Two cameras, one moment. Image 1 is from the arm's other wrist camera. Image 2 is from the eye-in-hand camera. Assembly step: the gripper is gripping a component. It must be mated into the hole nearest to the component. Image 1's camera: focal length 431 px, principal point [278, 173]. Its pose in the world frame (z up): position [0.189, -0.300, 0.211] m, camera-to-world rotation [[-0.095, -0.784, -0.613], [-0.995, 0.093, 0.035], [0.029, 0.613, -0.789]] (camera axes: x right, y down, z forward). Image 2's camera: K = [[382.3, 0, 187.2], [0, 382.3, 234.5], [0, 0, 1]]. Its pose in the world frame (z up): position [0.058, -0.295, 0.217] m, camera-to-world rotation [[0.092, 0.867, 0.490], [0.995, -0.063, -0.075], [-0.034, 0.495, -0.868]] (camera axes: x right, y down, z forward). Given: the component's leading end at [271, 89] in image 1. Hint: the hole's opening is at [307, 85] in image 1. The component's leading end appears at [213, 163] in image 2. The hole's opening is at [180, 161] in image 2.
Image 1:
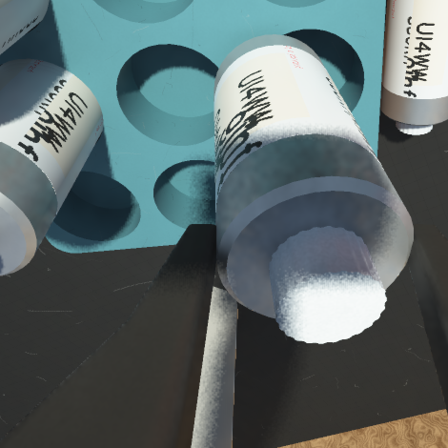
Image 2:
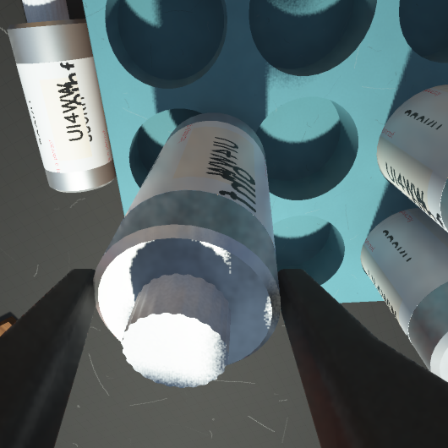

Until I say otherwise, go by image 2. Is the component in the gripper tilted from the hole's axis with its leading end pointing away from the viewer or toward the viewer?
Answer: toward

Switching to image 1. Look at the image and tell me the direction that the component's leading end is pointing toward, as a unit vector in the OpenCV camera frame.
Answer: [-0.13, -0.57, 0.81]

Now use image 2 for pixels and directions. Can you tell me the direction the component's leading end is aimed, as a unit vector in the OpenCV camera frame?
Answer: [0.13, -0.53, 0.84]

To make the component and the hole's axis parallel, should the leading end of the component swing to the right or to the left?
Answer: left

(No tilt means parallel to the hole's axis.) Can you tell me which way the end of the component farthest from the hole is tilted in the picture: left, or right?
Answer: Left

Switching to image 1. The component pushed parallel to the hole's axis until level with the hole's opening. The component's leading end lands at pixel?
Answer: [270, 86]

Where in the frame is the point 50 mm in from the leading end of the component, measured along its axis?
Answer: [290, 160]

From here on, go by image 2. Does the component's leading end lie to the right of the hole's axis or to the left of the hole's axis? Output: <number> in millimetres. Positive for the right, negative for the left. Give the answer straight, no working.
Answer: 14

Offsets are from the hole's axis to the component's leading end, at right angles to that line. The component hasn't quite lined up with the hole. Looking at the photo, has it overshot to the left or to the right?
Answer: It has overshot to the right.

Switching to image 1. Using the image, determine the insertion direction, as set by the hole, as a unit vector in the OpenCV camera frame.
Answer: [-0.03, -0.61, 0.79]

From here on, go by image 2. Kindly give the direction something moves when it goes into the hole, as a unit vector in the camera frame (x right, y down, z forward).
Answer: [0.03, -0.49, 0.87]

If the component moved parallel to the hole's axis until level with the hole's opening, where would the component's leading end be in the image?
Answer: [213, 161]

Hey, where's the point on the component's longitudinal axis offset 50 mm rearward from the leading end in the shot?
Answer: [201, 221]

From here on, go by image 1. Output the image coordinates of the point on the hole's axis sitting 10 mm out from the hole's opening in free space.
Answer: [309, 97]

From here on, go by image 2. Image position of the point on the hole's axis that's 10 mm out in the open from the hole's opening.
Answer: [179, 169]

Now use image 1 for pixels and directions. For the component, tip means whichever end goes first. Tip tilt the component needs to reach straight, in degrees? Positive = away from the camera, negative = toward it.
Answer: -1.9°

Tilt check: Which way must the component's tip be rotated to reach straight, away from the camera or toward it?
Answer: The tip must be rotated 1.9° toward the camera.
